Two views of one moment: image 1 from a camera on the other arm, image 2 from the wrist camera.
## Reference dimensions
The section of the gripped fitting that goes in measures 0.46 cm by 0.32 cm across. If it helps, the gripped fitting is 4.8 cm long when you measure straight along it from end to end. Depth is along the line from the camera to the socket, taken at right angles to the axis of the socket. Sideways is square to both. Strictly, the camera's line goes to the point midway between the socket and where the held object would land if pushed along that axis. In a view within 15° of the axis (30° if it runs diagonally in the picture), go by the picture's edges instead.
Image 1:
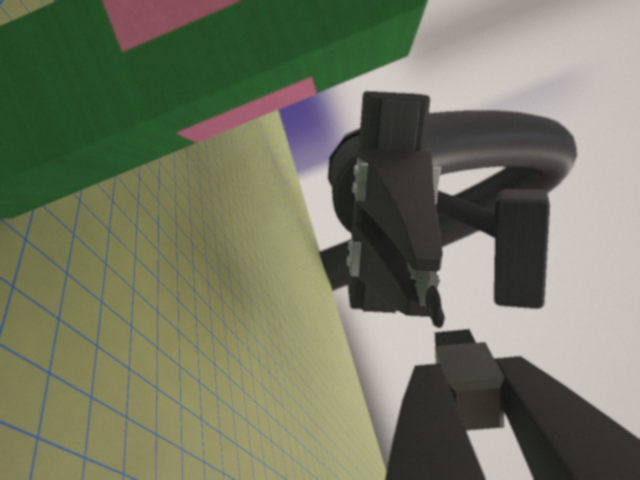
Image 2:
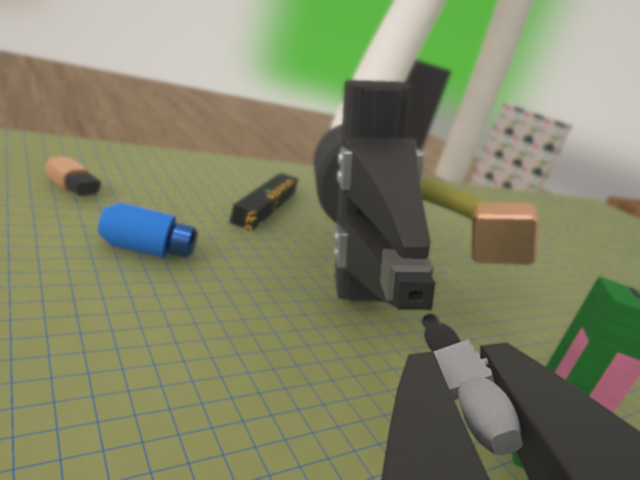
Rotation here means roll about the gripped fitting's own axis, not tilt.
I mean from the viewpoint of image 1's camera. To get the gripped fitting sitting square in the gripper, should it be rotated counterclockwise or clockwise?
counterclockwise
